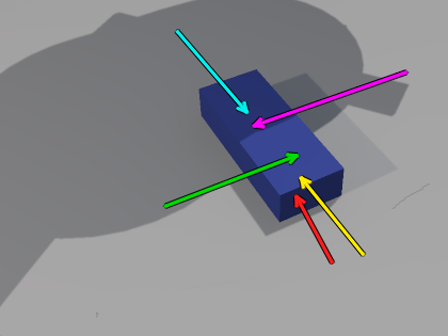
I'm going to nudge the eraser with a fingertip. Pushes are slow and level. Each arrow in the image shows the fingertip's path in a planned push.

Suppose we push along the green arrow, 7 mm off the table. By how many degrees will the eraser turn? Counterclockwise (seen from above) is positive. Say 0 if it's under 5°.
40
